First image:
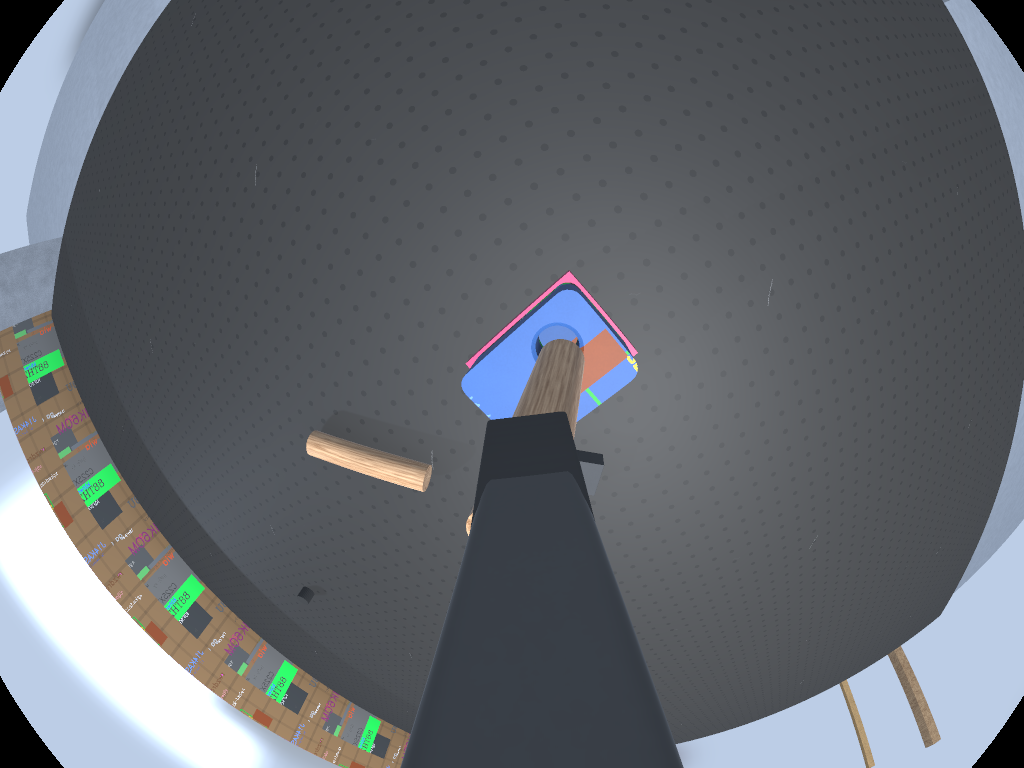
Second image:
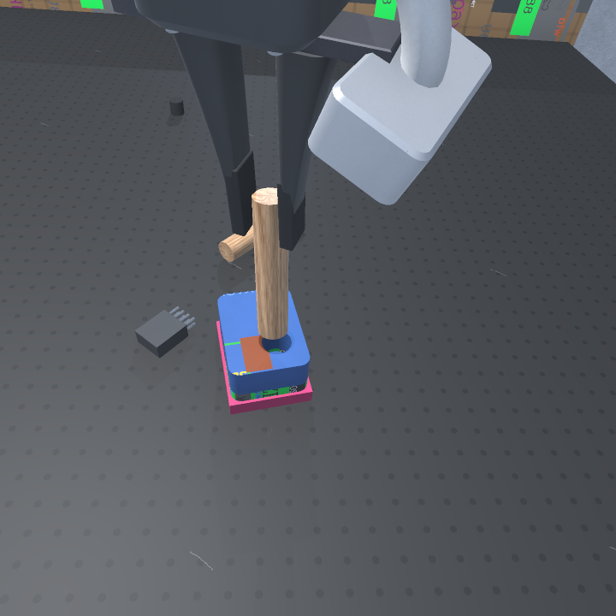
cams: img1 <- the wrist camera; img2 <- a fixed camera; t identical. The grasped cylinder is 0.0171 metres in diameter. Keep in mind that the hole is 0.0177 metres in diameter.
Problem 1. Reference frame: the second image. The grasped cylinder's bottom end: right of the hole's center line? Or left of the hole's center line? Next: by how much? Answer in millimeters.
left, 2.3 mm

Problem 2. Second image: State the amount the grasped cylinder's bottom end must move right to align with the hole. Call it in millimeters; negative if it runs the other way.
2.3

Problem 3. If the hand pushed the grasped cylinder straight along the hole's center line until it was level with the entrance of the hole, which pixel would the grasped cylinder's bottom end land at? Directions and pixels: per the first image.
(561, 352)

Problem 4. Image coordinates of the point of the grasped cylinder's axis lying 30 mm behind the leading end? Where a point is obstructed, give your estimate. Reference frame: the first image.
(550, 400)

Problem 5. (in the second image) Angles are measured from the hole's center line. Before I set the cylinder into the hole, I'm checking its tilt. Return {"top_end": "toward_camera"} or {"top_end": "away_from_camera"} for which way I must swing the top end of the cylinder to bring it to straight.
{"top_end": "toward_camera"}

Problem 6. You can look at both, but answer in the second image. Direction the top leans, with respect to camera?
Away from the camera.

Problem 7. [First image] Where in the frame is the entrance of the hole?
(557, 348)

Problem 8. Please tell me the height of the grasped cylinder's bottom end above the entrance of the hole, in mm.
10.5 mm

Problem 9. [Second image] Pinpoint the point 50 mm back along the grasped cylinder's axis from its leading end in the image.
(271, 254)

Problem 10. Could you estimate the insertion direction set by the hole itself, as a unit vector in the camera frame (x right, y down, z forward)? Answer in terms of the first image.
[0.12, -0.37, 0.92]

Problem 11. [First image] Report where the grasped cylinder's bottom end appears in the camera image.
(561, 360)

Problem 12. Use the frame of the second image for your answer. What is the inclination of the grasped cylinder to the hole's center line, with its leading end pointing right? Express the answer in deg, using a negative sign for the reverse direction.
1.7

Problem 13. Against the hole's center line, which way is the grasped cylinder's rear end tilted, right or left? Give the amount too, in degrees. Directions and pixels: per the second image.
left, 1.7 deg

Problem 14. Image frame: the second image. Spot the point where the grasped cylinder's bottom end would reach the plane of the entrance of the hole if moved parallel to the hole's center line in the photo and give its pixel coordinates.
(272, 341)

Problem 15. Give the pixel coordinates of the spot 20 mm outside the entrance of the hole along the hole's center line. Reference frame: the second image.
(277, 317)

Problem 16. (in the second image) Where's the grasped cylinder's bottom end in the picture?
(272, 329)

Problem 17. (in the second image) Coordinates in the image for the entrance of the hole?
(276, 340)

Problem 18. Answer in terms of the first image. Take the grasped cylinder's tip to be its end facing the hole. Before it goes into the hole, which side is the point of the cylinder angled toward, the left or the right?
It's angled toward the right.

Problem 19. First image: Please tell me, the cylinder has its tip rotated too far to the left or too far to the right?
Too far to the right.

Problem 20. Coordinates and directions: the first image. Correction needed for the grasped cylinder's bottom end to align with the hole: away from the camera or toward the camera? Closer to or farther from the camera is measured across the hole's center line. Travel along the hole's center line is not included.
toward

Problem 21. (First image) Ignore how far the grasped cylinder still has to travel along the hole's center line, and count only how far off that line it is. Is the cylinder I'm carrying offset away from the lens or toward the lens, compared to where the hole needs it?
It's offset away from the lens.
